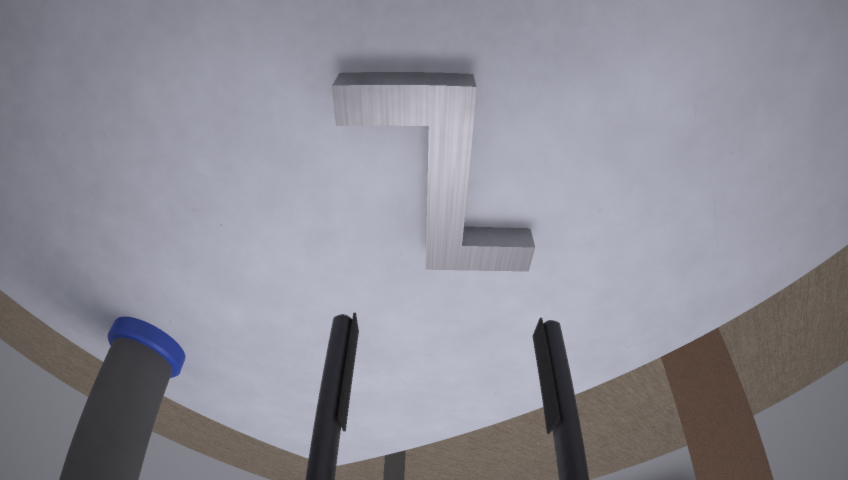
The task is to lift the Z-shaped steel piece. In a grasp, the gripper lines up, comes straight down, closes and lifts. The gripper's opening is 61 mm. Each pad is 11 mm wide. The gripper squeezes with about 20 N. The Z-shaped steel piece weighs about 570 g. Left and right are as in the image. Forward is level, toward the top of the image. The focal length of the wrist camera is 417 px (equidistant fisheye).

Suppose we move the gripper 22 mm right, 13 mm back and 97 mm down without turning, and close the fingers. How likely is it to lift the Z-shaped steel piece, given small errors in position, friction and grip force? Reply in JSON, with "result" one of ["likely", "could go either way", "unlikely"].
{"result": "could go either way"}

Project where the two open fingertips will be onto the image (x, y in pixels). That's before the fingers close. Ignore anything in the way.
[426, 185] and [539, 191]

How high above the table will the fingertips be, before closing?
13 mm
